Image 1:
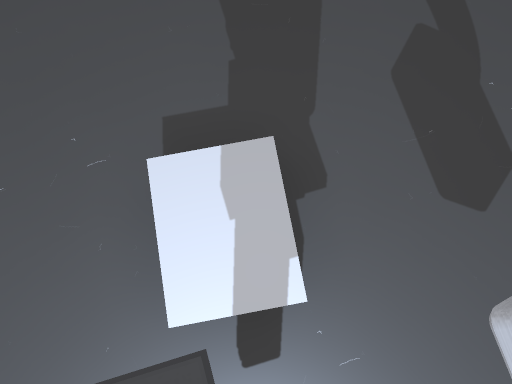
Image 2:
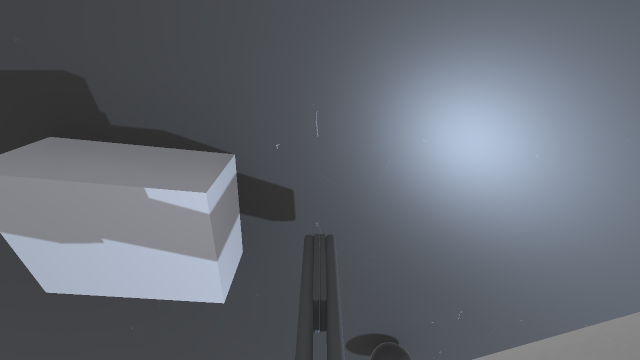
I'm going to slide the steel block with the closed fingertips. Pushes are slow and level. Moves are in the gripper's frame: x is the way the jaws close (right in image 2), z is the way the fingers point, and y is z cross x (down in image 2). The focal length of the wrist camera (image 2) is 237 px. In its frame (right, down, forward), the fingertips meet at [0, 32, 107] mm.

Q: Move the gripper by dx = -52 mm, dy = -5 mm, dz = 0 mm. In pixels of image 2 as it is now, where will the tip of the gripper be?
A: [202, 241]

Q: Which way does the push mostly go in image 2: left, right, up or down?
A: left

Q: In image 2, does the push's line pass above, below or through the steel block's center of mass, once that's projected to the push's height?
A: Through it

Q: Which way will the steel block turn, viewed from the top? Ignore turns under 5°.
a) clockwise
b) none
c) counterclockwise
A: b

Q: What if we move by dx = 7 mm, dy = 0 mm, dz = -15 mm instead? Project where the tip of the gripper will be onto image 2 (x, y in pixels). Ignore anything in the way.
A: [337, 279]

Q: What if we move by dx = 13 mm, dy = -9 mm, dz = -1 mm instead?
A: [349, 235]

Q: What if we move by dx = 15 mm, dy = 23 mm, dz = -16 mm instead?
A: [352, 312]
